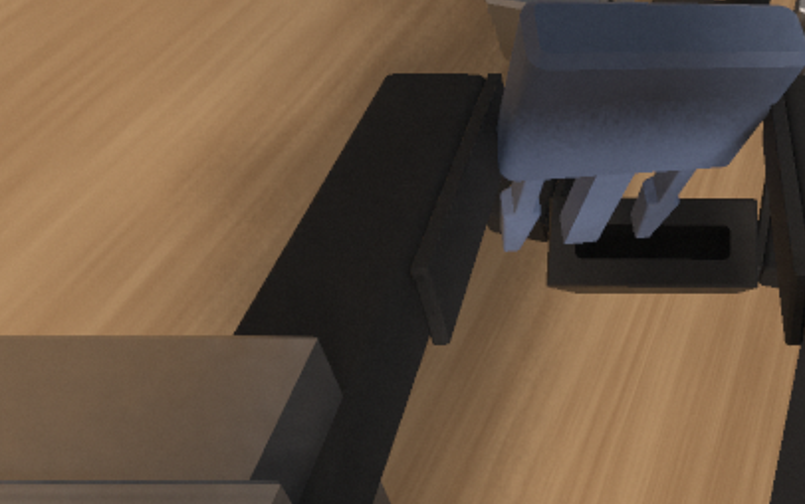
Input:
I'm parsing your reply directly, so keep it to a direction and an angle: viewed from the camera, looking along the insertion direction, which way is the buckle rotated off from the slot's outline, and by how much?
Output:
counterclockwise 10°
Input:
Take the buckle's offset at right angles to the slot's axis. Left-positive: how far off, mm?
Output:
10.2 mm
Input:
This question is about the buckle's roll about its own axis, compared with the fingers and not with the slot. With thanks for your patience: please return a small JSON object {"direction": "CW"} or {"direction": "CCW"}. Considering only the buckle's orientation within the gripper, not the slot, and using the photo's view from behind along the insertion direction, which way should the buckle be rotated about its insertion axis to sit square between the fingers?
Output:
{"direction": "CW"}
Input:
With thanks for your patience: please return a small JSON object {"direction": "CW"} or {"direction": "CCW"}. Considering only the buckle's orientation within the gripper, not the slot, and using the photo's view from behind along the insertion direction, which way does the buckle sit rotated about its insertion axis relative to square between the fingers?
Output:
{"direction": "CCW"}
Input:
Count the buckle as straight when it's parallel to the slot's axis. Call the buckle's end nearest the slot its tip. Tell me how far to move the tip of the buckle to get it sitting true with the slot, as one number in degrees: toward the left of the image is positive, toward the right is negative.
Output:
-16°
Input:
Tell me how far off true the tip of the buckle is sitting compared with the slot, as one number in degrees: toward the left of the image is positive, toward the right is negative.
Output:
16°
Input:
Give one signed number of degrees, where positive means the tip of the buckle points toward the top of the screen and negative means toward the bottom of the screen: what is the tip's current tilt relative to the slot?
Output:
-16
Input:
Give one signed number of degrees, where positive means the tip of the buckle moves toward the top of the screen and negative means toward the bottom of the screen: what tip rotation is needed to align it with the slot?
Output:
16
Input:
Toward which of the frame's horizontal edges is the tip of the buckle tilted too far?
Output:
Toward the bottom edge
